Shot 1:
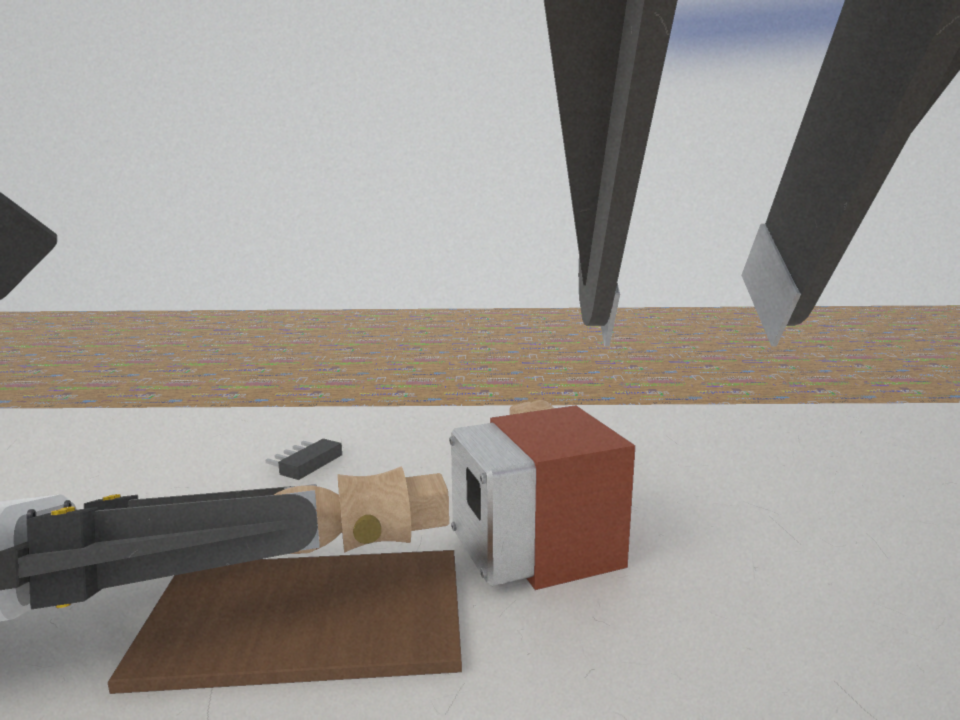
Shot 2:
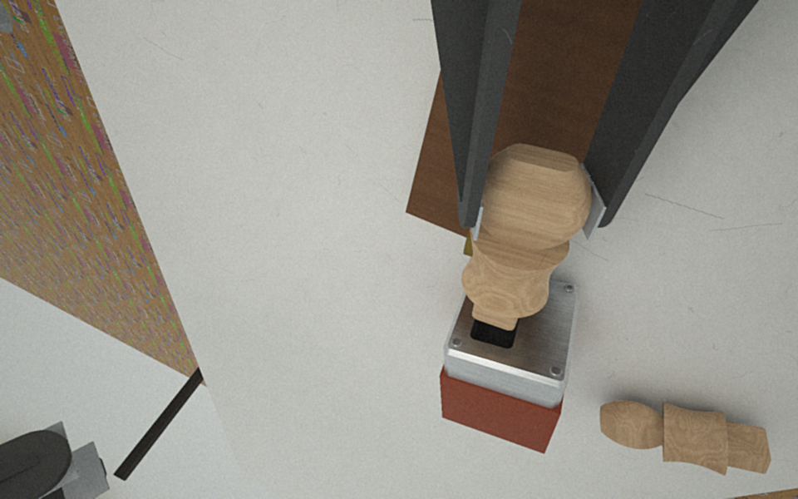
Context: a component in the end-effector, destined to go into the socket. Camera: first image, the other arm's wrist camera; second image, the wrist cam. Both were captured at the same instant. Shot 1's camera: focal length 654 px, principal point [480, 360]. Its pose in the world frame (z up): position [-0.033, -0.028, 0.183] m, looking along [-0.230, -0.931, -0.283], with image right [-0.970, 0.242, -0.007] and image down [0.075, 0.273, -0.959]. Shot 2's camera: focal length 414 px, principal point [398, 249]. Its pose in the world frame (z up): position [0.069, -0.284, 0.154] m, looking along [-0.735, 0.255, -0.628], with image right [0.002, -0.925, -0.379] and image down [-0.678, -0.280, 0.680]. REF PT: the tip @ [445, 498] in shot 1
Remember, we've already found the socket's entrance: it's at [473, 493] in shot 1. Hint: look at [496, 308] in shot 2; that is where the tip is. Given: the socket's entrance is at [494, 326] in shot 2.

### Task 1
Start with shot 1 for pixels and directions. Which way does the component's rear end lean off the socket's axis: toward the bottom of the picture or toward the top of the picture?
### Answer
Up
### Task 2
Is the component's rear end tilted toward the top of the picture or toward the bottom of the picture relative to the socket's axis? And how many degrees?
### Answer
3 deg up
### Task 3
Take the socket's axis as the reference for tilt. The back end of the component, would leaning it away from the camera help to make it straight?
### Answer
No
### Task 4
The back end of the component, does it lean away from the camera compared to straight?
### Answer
Yes
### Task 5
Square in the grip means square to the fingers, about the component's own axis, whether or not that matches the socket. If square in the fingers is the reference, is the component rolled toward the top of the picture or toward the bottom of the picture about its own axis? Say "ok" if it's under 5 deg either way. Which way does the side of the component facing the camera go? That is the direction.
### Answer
Down
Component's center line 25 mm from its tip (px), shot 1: [388, 506]
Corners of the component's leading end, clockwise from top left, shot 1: [440, 472], [448, 490], [449, 526], [441, 506]
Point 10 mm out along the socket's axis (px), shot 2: [496, 313]
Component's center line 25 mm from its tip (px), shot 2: [507, 271]
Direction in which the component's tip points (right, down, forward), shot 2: [0.00, 0.68, 0.73]
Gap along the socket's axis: 13 mm
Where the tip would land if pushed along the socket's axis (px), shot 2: [494, 326]
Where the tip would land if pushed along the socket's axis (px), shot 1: [473, 493]
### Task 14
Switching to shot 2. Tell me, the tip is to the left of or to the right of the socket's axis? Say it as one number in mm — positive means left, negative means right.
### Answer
0
